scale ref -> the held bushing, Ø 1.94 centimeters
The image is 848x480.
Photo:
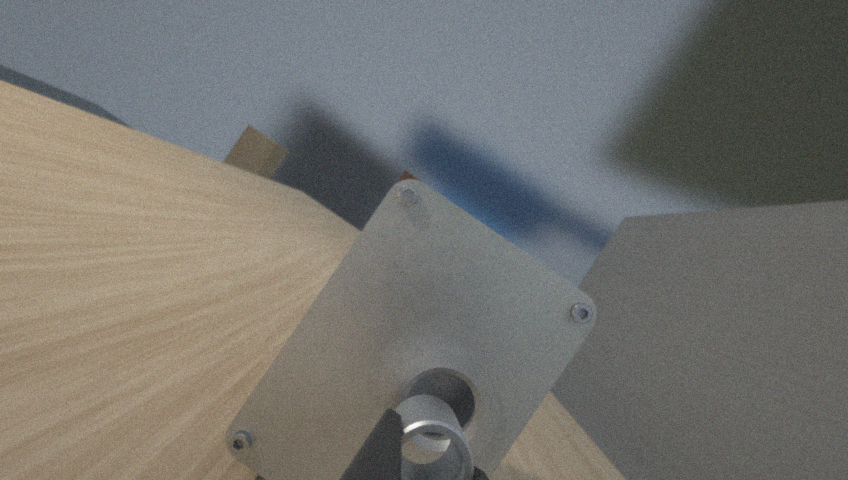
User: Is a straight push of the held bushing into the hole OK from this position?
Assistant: No. Tilt the held bushing's back end 5 degrees left and 8 degrees to the far side, pivoting on its leading end. Move the held bushing 5 mm right and 2 mm to the near side. Then slide it straight in.

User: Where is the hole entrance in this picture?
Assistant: (441, 409)

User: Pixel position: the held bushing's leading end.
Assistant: (423, 433)

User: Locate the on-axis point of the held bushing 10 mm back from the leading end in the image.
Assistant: (426, 451)

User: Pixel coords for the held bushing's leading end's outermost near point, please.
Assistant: (421, 394)

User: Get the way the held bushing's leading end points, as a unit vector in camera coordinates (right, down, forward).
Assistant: [-0.08, 0.14, 0.99]

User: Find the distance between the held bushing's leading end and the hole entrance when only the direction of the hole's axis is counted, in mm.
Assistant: 7

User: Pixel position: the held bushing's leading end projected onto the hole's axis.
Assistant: (442, 423)

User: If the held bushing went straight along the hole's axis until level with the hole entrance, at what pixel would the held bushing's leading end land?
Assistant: (423, 418)
